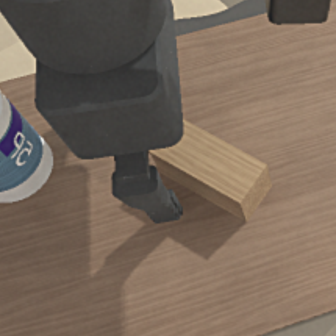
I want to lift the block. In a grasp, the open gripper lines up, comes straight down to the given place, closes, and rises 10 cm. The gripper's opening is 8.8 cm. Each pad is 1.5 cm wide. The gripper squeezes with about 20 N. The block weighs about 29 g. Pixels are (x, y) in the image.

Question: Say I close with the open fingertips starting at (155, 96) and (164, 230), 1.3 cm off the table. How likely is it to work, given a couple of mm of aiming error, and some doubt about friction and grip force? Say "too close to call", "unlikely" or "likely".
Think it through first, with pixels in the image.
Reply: Way in: clear.
The fingers overlap it by 1.7 cm from their tips.
They meet a corner or a slope.
That's too steep for friction to hold.
Answer: unlikely
